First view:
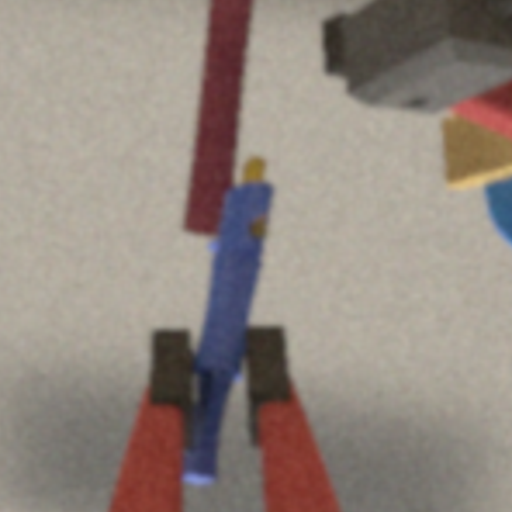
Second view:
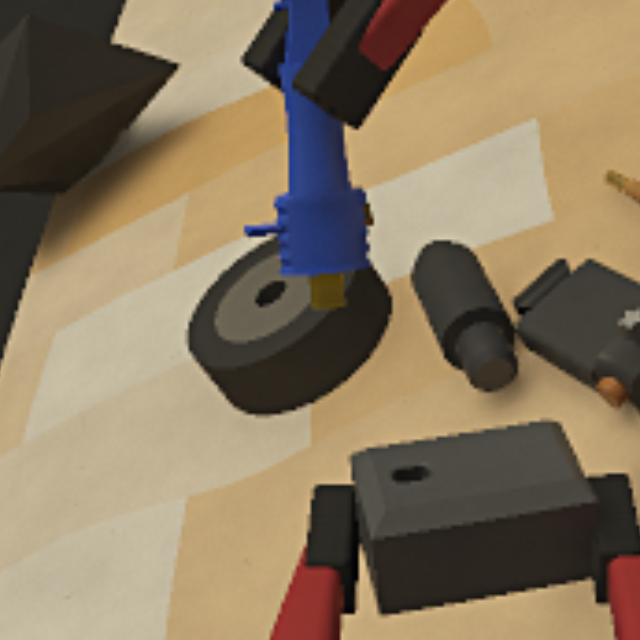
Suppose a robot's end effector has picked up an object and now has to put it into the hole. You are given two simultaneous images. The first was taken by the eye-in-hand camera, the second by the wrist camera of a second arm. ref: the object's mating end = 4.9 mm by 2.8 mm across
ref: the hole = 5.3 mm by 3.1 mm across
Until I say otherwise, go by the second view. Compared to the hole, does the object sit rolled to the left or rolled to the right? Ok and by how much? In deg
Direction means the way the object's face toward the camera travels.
Unclear from this view: probably between 16° left and 20° right. I'd look again from closer, or from another side.
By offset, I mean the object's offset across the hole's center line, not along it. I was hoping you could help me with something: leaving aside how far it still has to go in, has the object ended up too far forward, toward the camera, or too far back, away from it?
back
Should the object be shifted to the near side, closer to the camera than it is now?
Yes
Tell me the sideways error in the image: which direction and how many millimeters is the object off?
Left, 9.3 mm
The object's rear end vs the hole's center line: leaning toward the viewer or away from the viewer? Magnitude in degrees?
14° away
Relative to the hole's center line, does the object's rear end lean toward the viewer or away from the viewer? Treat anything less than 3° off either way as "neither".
Away
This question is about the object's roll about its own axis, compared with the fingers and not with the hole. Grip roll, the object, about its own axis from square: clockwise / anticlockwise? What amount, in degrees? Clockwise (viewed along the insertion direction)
Unclear from this view: somewhere between 51° clockwise and 15° clockwise. I'd look again from closer, or from another side.
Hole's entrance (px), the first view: [417, 103]
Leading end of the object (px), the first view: [255, 161]
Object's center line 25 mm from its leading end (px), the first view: [227, 312]
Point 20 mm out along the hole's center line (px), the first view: [425, 220]
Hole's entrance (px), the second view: [411, 472]
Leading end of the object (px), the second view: [328, 306]
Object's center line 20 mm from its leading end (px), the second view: [318, 168]
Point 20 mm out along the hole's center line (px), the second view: [402, 343]
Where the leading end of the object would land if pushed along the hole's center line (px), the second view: [335, 370]
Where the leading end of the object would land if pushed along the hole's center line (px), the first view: [253, 95]
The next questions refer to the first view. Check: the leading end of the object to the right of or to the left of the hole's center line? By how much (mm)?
26.7 mm left
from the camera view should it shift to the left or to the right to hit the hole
to the right
